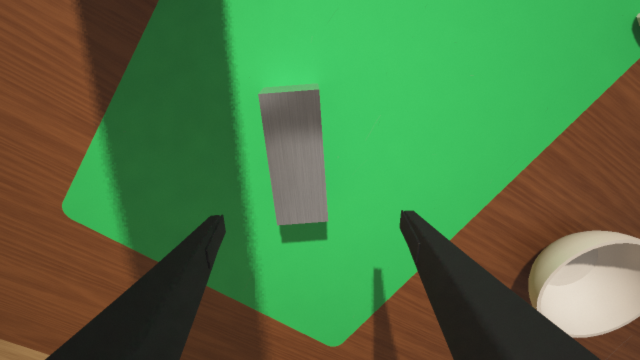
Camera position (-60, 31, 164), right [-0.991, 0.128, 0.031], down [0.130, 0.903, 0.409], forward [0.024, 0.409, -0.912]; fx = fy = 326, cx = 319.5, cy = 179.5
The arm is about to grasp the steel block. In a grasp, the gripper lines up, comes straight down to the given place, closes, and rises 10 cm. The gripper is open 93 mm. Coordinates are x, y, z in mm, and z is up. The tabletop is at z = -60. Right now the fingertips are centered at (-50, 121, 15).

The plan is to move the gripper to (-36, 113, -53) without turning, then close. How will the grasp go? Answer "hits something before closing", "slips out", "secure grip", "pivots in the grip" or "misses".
secure grip

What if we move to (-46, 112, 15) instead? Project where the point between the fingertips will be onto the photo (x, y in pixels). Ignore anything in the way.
(304, 206)

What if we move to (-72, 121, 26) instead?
(358, 228)
